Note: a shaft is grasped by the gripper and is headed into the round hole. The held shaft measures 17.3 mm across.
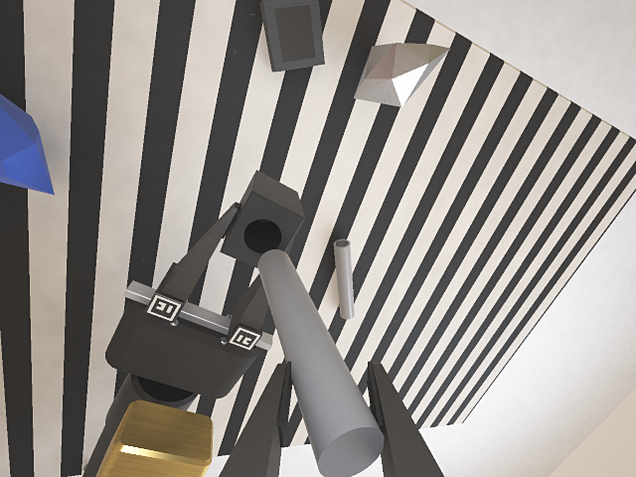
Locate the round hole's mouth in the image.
(262, 236)
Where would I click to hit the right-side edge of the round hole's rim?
(281, 237)
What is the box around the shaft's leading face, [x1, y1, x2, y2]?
[257, 249, 290, 278]
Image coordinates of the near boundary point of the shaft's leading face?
(274, 249)
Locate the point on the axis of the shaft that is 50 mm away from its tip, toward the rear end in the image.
(297, 321)
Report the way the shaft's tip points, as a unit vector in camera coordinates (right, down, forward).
[-0.30, -0.37, 0.88]
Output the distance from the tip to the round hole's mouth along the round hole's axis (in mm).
6.6 mm
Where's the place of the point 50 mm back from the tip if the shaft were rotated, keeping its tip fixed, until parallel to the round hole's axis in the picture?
(275, 325)
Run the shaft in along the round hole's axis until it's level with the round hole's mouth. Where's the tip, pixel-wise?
(274, 258)
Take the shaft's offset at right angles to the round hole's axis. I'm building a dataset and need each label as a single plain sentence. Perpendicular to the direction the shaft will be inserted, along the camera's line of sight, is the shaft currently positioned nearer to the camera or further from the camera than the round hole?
It is positioned further from the camera.
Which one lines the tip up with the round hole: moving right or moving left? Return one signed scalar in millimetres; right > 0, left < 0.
-6.2
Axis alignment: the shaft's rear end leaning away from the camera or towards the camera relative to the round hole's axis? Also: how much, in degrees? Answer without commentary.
Towards, 1°
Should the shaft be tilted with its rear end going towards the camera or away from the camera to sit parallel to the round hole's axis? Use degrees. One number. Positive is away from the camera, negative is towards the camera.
1
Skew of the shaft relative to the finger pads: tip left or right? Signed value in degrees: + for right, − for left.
-19
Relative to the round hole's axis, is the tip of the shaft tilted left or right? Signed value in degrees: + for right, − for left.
-10
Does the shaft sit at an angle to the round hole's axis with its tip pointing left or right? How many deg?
Left, 10°
